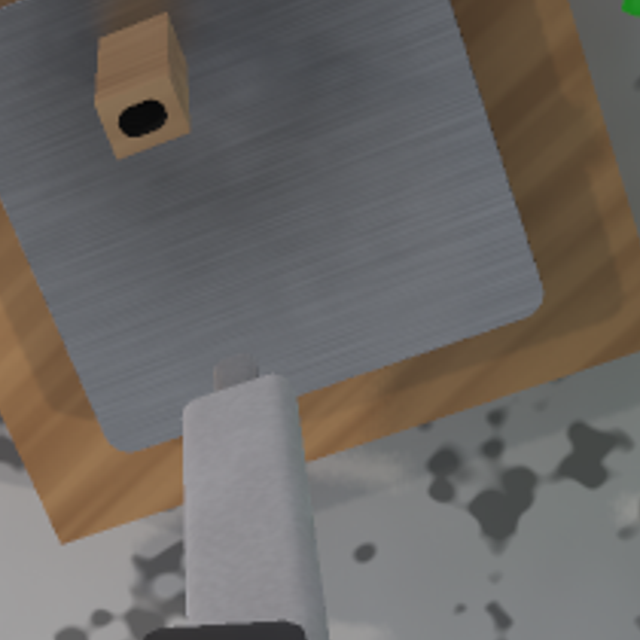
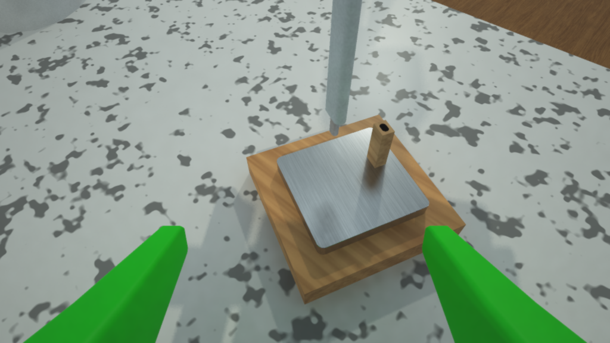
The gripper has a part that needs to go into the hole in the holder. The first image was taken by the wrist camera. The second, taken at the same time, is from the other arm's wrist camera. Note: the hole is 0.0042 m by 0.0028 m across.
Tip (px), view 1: (236, 368)
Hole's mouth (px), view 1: (142, 118)
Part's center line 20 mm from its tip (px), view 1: (244, 473)
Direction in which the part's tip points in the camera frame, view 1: [0.06, -0.47, 0.88]
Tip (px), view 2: (333, 132)
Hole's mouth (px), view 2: (384, 127)
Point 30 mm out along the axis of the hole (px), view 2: (400, 58)
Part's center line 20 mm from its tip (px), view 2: (338, 85)
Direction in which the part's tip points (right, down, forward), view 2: [0.00, 0.61, 0.80]
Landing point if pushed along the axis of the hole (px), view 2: (332, 145)
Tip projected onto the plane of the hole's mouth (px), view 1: (233, 335)
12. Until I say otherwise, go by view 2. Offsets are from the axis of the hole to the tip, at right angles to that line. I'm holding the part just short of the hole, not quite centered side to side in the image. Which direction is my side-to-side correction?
Rightward.
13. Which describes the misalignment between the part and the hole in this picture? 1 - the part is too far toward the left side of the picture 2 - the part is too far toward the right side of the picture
1
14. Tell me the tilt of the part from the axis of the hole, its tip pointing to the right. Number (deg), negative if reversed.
-1
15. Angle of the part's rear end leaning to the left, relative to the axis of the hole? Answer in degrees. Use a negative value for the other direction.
-1
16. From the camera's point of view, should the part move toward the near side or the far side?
Toward the far side.
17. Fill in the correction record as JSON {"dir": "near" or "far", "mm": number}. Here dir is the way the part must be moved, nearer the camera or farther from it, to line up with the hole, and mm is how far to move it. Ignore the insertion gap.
{"dir": "far", "mm": 12.7}
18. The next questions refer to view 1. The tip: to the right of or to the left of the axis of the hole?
Right
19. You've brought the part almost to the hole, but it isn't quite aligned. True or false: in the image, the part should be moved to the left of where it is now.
True
